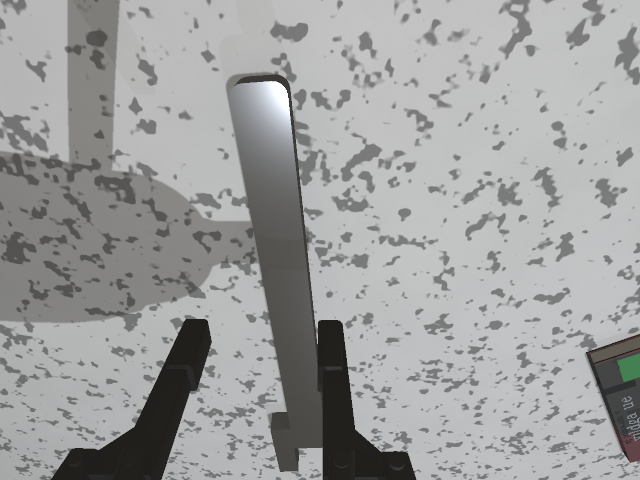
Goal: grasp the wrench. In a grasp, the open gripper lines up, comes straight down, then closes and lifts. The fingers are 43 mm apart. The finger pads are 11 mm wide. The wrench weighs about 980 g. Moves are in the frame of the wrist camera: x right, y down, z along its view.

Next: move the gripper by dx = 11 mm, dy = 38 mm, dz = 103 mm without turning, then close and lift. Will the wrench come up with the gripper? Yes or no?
Yes

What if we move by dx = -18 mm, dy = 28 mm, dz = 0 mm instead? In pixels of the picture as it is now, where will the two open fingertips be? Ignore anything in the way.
(164, 401) and (272, 402)

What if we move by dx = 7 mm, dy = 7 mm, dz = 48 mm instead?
(248, 322) and (331, 323)
